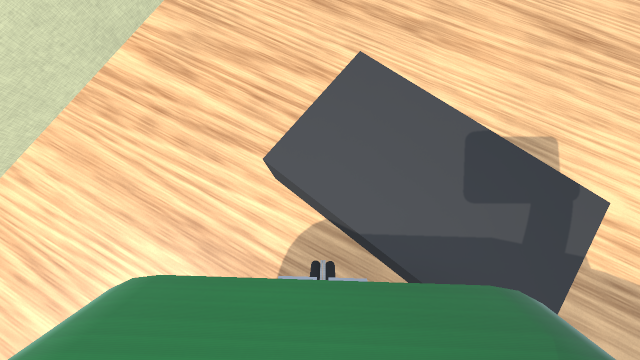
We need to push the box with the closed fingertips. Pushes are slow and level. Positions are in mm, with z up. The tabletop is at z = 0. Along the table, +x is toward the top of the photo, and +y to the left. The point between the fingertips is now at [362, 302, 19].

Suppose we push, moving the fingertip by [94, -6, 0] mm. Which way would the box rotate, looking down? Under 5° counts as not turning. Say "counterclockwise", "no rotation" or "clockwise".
clockwise

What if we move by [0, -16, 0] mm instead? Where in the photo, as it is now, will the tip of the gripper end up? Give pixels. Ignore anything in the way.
[355, 277]

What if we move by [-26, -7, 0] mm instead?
[338, 340]

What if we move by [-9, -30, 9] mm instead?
[392, 303]

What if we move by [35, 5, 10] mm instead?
[311, 199]
